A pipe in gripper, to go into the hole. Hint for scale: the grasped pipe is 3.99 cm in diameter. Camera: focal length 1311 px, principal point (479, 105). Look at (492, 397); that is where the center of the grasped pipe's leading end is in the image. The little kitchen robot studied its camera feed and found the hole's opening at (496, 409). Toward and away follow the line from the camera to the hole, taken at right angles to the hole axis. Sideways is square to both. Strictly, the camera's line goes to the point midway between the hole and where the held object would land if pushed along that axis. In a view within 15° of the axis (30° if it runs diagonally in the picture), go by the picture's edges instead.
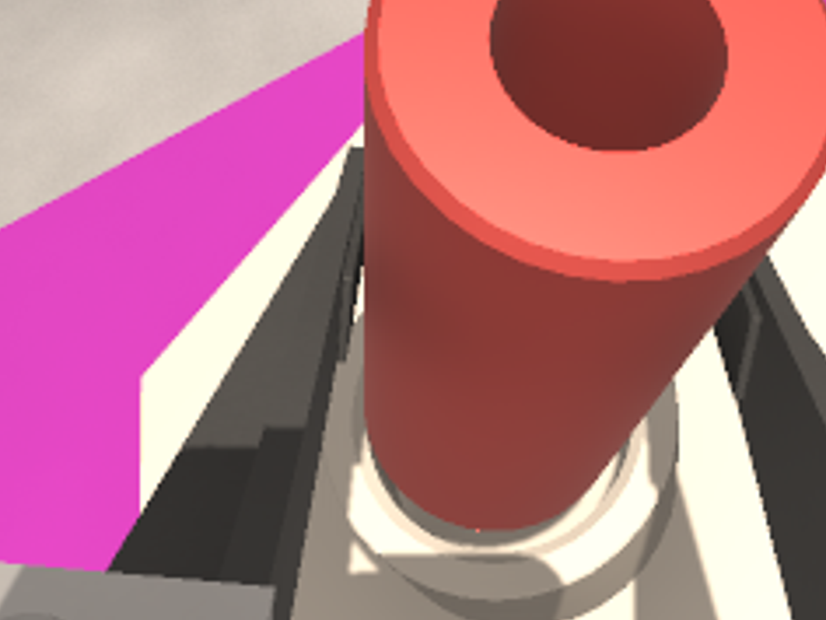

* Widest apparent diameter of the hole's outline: 272 px
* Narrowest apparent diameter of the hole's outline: 263 px
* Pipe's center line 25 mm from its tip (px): (508, 349)
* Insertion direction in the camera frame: [0.13, 0.47, 0.87]
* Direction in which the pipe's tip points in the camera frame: [-0.08, 0.46, 0.88]
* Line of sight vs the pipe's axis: 16°
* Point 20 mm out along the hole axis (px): (480, 372)
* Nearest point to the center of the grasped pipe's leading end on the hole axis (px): (491, 397)
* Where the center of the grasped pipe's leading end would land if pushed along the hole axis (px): (497, 409)
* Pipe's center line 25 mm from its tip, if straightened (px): (470, 347)
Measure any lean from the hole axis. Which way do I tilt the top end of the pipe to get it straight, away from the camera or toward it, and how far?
Away from the camera, 6 degrees
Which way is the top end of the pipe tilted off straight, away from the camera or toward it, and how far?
Toward the camera, 6 degrees
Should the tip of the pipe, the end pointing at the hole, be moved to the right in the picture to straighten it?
Yes
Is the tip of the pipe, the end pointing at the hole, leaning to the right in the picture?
No
